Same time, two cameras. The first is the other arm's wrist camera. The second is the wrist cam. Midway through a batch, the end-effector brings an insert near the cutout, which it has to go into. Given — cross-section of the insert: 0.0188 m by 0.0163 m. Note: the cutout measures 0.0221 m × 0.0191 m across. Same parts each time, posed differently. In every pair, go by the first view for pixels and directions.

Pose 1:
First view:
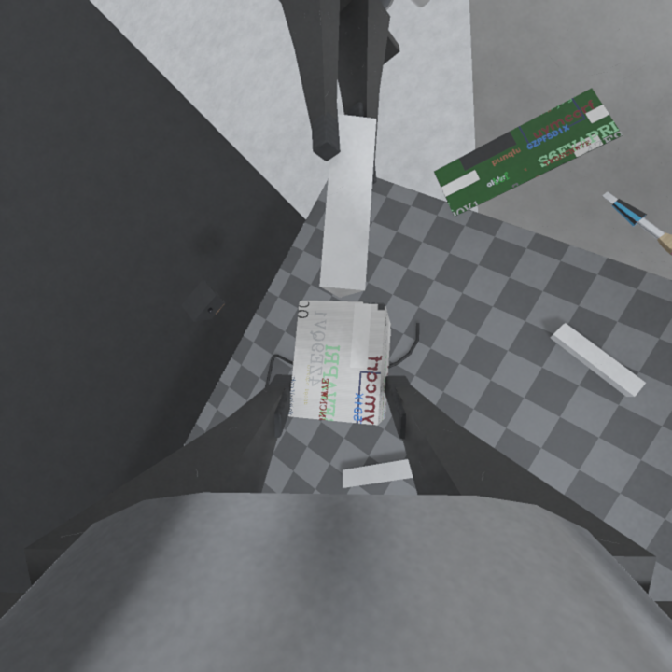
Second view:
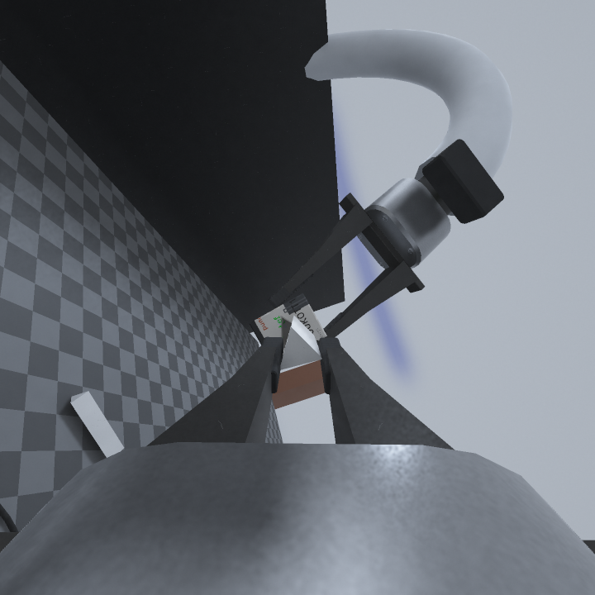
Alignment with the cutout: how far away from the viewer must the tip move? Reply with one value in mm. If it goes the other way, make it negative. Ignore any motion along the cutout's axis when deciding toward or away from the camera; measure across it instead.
5.6
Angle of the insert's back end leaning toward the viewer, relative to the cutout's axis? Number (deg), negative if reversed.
0

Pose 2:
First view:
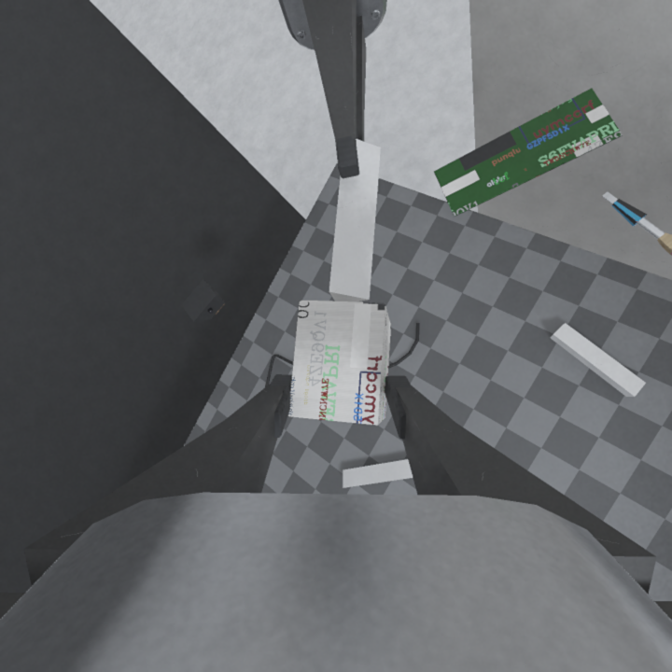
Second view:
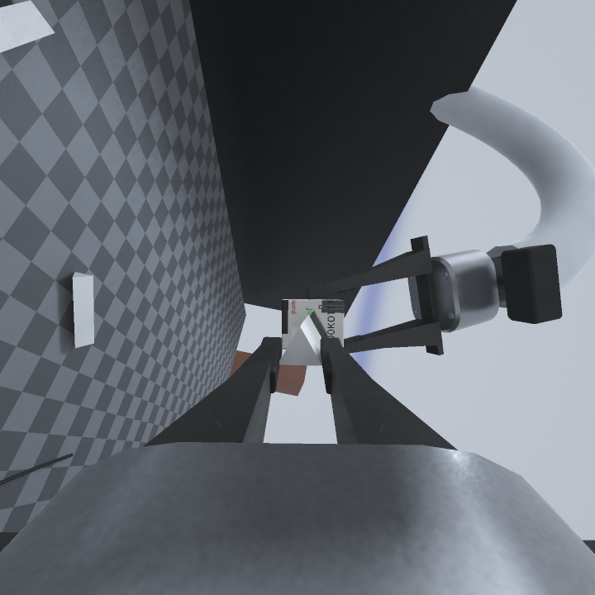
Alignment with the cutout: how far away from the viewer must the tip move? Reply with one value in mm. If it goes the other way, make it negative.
-3.5
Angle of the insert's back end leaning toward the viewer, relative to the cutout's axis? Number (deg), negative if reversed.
-4
